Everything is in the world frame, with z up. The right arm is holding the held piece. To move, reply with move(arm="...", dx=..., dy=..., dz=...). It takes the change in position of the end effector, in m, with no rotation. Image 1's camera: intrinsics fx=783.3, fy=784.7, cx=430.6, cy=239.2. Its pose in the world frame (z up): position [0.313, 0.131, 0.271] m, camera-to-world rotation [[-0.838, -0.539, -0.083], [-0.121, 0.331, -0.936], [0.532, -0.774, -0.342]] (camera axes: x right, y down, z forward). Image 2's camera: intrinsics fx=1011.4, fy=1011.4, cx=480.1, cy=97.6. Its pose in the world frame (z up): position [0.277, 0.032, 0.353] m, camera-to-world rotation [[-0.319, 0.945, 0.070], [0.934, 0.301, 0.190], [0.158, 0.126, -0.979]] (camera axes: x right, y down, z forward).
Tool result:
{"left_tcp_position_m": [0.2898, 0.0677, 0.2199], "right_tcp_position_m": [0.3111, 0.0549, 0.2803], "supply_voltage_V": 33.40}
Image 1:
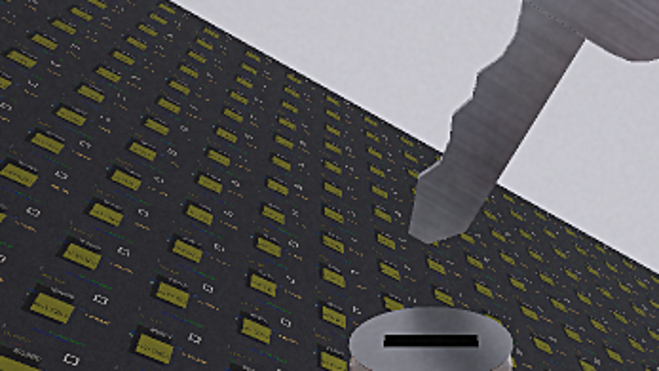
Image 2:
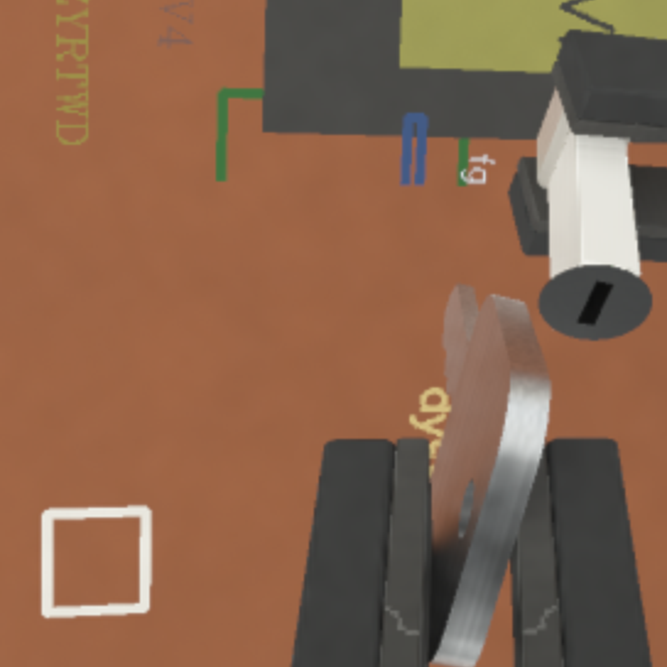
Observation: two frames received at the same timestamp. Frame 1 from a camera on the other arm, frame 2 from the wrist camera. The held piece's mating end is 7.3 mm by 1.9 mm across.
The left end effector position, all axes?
[0.2898, 0.0677, 0.2199]
